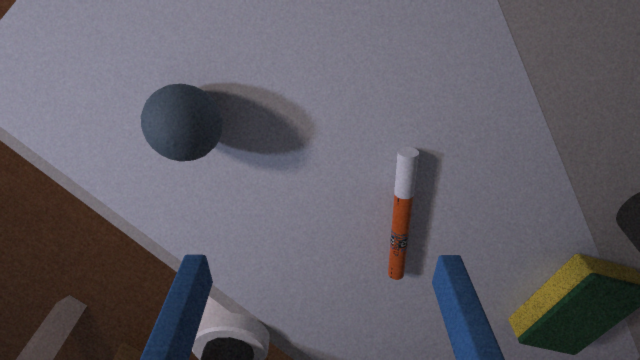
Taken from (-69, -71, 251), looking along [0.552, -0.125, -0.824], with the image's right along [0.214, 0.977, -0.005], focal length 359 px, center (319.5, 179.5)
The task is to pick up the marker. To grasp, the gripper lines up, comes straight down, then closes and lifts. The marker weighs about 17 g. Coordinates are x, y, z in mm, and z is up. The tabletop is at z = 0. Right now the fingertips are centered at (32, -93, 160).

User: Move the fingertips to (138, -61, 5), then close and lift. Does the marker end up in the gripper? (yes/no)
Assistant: yes

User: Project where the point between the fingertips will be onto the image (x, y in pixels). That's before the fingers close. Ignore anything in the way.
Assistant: (382, 209)

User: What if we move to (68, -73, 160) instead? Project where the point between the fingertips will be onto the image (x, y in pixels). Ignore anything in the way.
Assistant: (388, 319)

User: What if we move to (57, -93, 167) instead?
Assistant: (335, 326)

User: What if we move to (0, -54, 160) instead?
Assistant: (425, 183)

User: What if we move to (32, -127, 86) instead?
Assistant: (263, 175)
